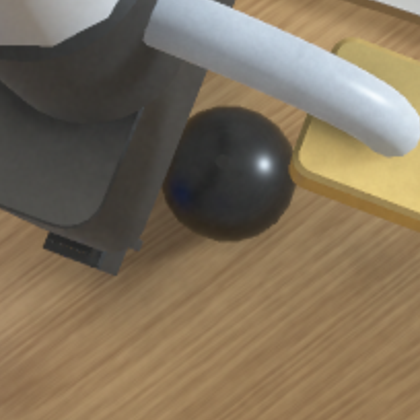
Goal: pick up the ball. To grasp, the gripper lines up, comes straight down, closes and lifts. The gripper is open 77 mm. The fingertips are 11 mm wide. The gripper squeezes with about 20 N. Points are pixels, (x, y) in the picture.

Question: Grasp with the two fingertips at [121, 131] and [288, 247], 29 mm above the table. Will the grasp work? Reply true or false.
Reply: true
